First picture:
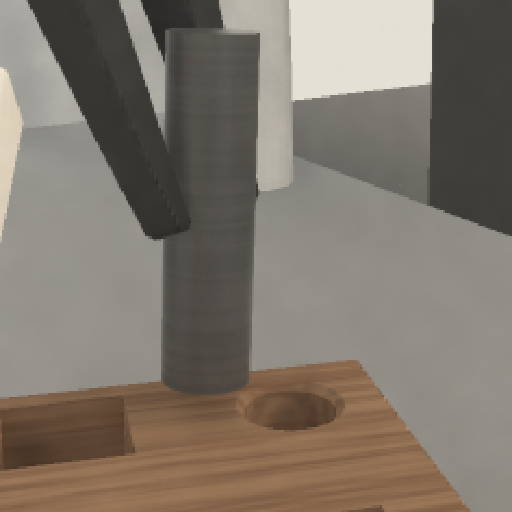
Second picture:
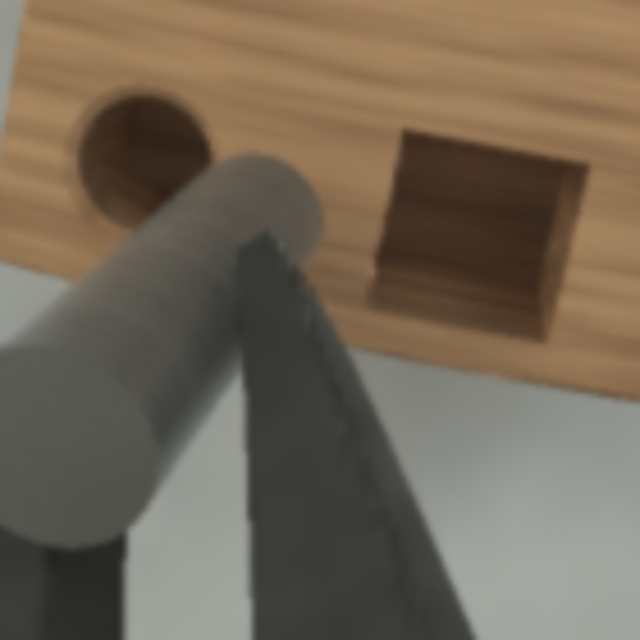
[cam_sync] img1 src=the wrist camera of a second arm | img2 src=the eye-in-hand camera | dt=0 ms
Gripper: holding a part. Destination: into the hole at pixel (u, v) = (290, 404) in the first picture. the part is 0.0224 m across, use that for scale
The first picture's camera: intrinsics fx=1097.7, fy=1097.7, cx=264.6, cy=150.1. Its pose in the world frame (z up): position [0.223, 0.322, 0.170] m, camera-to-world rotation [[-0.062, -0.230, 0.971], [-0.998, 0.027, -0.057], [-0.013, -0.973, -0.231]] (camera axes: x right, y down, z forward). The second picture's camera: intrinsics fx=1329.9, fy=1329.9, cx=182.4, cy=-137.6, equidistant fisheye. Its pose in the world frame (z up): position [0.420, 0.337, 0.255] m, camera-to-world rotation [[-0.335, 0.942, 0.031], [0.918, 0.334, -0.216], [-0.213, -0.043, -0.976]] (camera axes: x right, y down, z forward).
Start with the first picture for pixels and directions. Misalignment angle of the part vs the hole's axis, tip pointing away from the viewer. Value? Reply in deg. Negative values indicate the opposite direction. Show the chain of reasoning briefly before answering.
Tip at (205, 377)
50 mm back along its center line: (209, 179)
If it were straight, that would be at (200, 183)
The difference has a component of 4.2 px away from the viewer
At about 1.09 px/mm, that's 4.2 / 1.09 = 3.9 mm
Its back end leans asin(3.9 / 50) = 4° that way, so its tip points toward the viewer
Final answer: -4
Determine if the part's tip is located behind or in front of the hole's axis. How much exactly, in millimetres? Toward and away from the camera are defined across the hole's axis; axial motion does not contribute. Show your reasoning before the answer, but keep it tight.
The first picture: tip at (205, 377), hole at (290, 404)
The second picture: tip at (253, 222), hole at (142, 166)
Let g be the gap along the axis, d the offset away from the first picture's camera, and s the offset to the right in the first picture
s ≈ -21.1 mm
In the first picture it looks 6.4 mm out along the axis: 0.9 g + 0.44 d + 0.02 s = 6.4
In the second picture it looks -8.9 mm out along the axis: 0.3 g + 0.82 d + 0.48 s = -8.9
Solving: g = 8.3 mm, d = -1.6 mm
Final answer: In front, 1.6 mm
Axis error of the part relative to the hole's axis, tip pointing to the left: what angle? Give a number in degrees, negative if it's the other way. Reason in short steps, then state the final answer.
Tip at (205, 377)
50 mm back along its center line: (209, 179)
If it were straight, that would be at (200, 183)
The difference has a component of 9.4 px to the right
At about 4.18 px/mm, that's 9.4 / 4.18 = 2.2 mm
Its back end leans asin(2.2 / 50) = 3° that way, so its tip points to the left
Final answer: 3
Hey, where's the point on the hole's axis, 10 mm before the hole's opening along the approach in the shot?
(290, 367)
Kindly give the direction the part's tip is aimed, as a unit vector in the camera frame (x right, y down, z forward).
[-0.03, 0.99, 0.16]
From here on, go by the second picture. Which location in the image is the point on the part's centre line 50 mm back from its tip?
(158, 330)
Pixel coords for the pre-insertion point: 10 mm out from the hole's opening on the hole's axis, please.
(126, 177)
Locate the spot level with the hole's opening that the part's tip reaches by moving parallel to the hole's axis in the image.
(262, 210)
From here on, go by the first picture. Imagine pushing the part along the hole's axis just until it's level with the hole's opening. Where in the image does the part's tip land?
(206, 408)
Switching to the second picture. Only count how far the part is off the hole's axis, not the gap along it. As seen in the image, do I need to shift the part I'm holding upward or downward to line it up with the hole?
upward
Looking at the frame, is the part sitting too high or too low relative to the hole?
Too low
